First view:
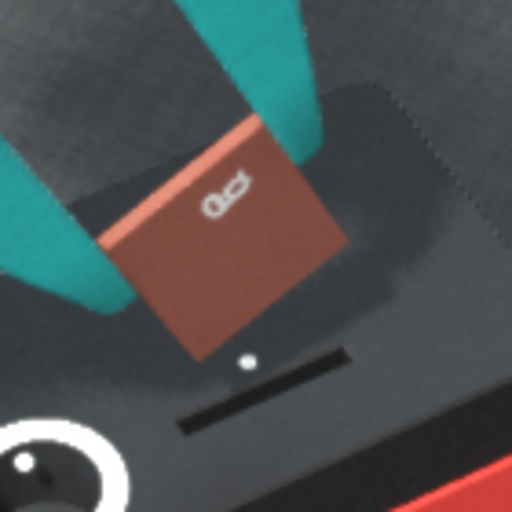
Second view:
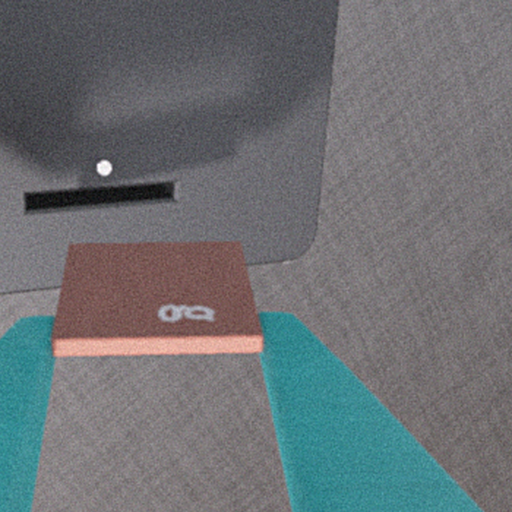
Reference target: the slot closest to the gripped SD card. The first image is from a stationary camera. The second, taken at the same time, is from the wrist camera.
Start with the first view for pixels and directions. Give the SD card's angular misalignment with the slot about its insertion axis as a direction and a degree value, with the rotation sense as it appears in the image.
anticlockwise 3 deg

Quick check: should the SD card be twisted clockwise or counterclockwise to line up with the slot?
clockwise

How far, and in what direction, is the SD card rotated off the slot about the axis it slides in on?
3 degrees counterclockwise

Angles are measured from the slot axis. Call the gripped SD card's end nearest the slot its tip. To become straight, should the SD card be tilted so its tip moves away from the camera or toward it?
It should be tilted so its tip moves toward the camera.

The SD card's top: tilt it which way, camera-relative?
Away from the camera.

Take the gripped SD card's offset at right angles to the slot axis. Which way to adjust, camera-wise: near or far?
Far.

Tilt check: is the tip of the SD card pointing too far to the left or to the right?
right

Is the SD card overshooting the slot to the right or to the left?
right
